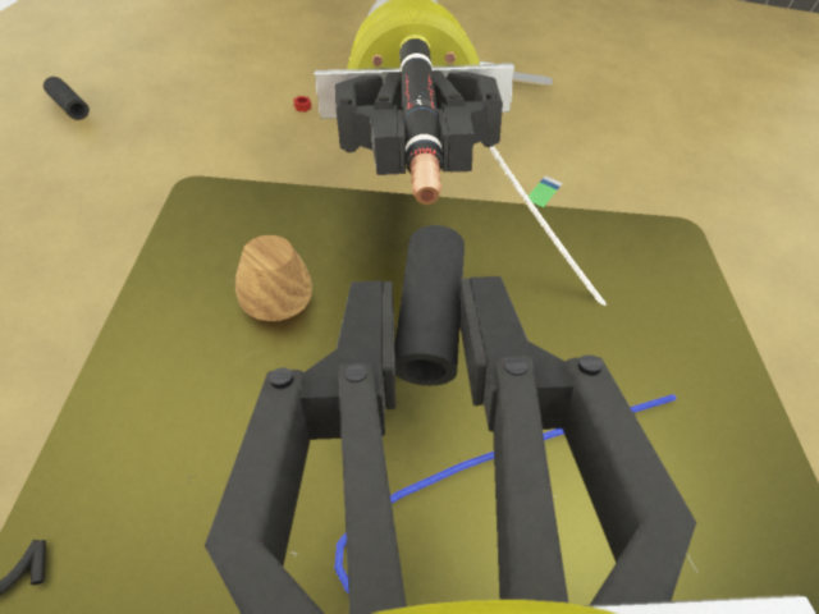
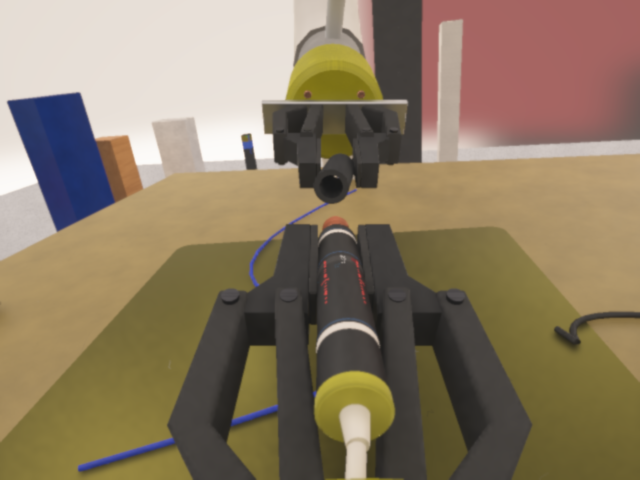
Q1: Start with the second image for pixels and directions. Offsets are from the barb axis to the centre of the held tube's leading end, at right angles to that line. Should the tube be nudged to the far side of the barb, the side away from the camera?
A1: Yes

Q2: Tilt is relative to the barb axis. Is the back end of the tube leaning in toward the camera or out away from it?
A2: away

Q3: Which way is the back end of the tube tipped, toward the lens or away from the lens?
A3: Away from the lens

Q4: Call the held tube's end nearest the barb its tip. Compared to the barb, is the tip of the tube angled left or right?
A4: Left.
